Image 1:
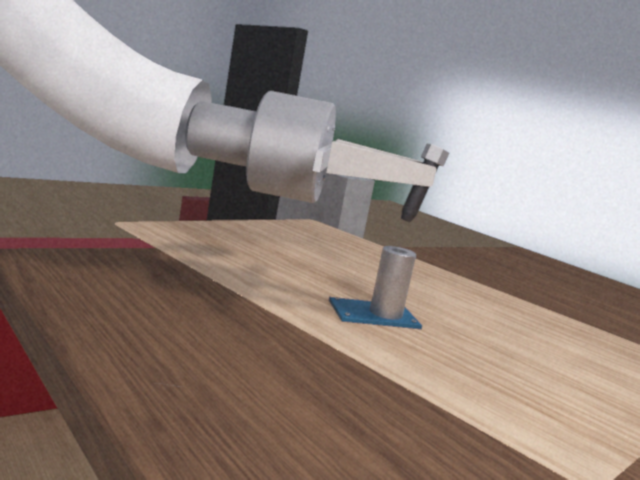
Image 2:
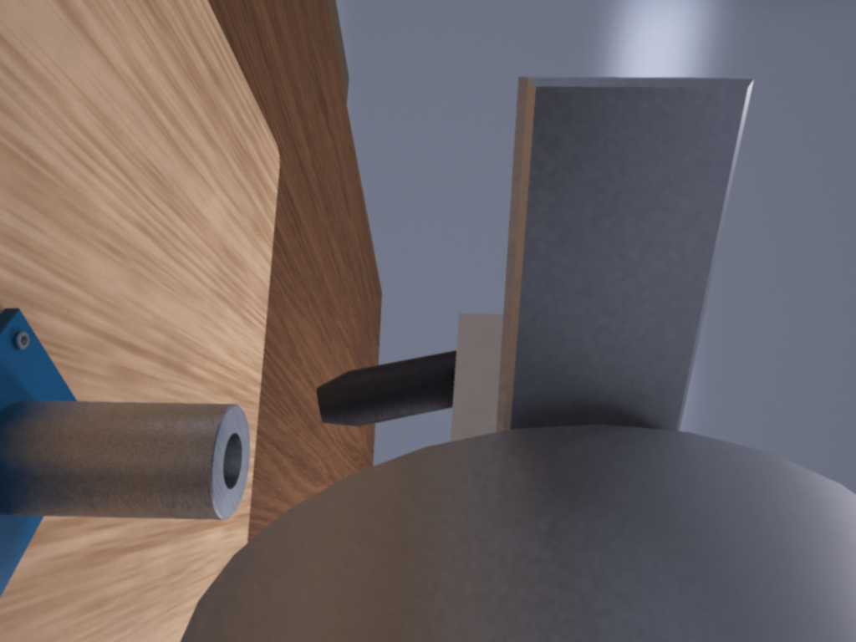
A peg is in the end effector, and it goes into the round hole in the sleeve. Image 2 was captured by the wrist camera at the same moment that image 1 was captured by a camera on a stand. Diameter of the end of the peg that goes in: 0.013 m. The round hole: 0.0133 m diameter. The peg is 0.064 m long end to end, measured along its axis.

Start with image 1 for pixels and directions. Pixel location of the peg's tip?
(405, 220)
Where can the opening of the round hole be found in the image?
(399, 250)
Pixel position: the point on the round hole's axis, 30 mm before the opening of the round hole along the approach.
(407, 214)
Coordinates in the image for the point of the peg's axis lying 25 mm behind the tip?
(418, 192)
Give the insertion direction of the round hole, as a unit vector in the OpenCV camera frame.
[-0.18, 0.96, 0.21]
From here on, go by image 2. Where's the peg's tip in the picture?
(319, 405)
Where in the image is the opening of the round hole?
(233, 460)
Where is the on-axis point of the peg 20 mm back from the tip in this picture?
(405, 388)
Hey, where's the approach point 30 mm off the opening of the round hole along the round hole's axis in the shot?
(357, 463)
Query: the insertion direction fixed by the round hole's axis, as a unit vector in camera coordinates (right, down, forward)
[-1.00, -0.01, 0.02]
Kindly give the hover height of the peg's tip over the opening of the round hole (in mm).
22
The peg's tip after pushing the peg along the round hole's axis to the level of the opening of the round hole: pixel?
(224, 403)
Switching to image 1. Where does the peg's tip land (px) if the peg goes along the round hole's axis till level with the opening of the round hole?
(399, 246)
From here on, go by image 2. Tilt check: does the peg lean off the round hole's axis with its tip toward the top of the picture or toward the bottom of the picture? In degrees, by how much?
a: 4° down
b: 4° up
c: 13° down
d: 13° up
c
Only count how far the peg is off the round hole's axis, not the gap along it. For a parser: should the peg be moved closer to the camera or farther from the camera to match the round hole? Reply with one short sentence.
It should be moved farther from the camera.
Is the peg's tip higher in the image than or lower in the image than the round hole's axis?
Higher
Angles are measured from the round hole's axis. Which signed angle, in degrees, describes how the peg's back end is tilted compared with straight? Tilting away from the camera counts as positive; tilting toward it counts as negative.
+6°
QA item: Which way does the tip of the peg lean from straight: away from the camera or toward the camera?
The tip leans 6° toward the camera.
